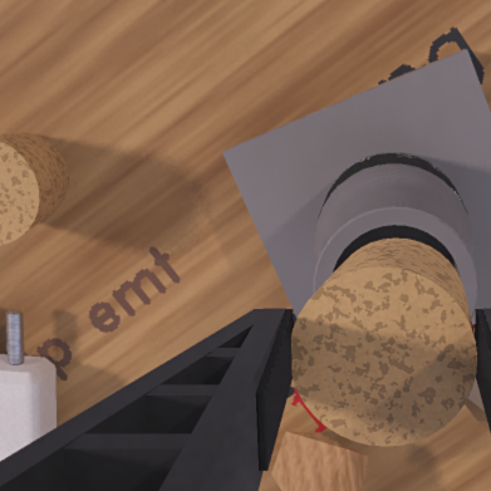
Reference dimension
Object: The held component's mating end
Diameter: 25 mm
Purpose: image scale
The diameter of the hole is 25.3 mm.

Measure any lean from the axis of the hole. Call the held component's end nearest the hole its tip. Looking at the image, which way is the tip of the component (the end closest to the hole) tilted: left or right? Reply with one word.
right

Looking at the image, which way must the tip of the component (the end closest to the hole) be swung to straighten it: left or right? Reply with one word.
left

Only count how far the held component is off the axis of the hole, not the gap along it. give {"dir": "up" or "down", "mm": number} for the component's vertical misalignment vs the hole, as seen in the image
{"dir": "up", "mm": 3.4}

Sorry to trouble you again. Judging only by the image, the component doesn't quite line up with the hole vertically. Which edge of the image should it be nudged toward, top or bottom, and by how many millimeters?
Bottom, 3.4 mm
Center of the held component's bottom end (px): [397, 305]
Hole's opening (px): [395, 289]
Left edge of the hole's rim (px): [330, 289]
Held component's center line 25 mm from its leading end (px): [384, 351]
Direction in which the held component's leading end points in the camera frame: [0.09, -0.29, 0.95]

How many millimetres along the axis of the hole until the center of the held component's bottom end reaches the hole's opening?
Can't tell exactly when looking along the axis: roughly 12 to 32 mm. A side view would help.
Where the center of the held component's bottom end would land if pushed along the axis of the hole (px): [395, 272]
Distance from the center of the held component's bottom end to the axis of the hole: 3.4 mm
